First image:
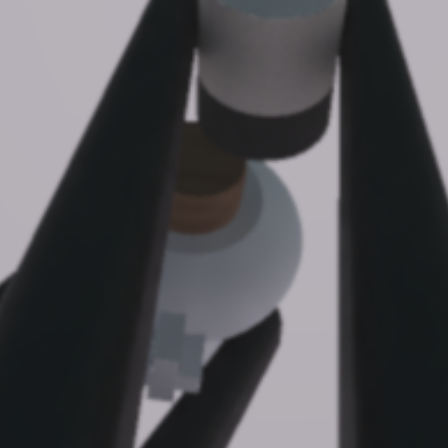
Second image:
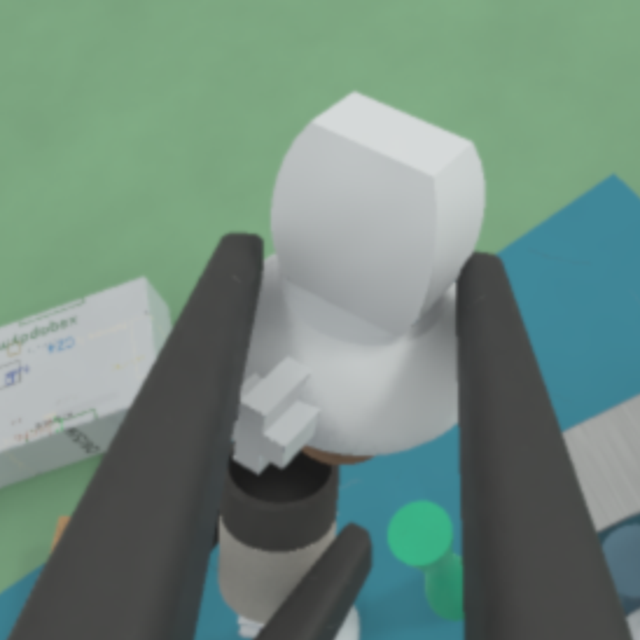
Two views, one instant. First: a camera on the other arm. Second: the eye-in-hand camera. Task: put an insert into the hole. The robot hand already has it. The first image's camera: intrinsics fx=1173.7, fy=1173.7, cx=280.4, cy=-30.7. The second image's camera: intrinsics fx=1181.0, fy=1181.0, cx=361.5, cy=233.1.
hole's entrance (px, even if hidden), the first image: (263, 112)
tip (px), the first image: (196, 157)
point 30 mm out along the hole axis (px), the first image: (251, 255)
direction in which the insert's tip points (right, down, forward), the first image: [0.16, -0.77, -0.62]
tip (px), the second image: (338, 427)
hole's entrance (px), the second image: (280, 465)
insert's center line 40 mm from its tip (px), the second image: (382, 186)
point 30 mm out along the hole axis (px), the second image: (286, 295)
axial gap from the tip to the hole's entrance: 10.9 mm
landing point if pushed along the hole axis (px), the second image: (334, 485)
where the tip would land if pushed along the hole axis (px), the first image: (197, 101)

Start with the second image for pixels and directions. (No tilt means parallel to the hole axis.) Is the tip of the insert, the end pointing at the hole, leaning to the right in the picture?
No

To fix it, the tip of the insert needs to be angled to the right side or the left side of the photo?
It needs to be angled to the right side.

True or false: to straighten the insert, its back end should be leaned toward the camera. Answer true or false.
false

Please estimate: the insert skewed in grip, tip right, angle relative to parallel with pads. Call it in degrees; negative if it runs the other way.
-4

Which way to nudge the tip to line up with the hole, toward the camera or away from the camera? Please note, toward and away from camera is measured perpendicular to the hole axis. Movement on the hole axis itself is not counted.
away

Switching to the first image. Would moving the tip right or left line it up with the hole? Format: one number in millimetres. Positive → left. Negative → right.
-8.5

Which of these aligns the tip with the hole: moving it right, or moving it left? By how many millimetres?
right, 8.5 mm
